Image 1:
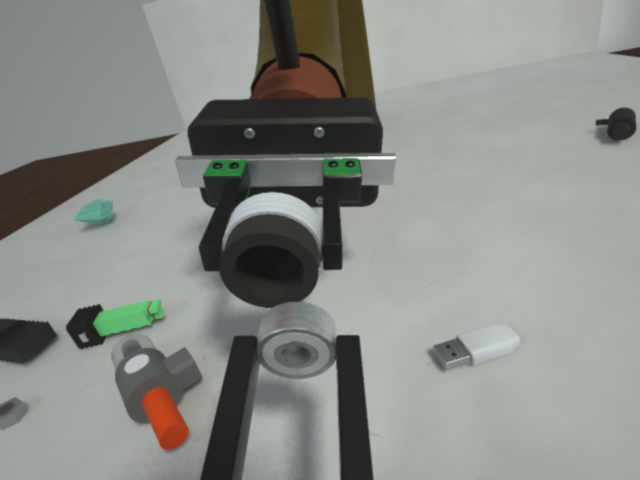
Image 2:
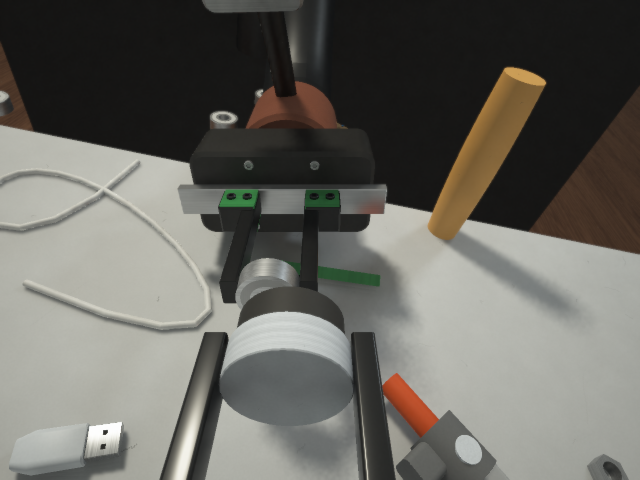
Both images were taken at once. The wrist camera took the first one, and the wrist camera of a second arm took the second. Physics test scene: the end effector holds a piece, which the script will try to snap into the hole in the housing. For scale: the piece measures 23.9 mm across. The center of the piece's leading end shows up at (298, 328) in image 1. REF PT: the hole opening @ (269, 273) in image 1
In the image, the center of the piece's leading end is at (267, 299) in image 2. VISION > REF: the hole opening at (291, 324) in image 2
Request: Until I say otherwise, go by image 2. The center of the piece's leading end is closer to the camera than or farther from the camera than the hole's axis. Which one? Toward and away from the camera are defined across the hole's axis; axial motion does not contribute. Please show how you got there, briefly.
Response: Image 2: leading end at (267, 299), hole at (291, 324)
Image 1: leading end at (298, 328), hole at (269, 273)
Let g be the gap along the axis, d the offset away from image 2's camera, and s the offset to the right in image 2
s ≈ -9.5 mm
In image 2 it looks 8.6 mm out along the axis: 0.76 g - 0.65 d - 0.03 s = 8.6
In image 1 it looks 15.7 mm out along the axis: 0.67 g + 0.7 d + 0.27 s = 15.7
Solving: g = 18.3 mm, d = 8.6 mm
Final answer: farther
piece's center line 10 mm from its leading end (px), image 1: (296, 354)
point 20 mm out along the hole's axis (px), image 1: (261, 316)
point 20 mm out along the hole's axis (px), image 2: (295, 282)
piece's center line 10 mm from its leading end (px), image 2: (270, 281)
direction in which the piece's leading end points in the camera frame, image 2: [0.00, 0.60, -0.80]
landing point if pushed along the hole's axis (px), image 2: (261, 339)
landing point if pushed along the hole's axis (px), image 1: (300, 288)
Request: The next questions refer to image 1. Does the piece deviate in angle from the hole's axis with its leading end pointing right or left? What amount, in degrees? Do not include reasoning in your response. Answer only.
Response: 0 degrees
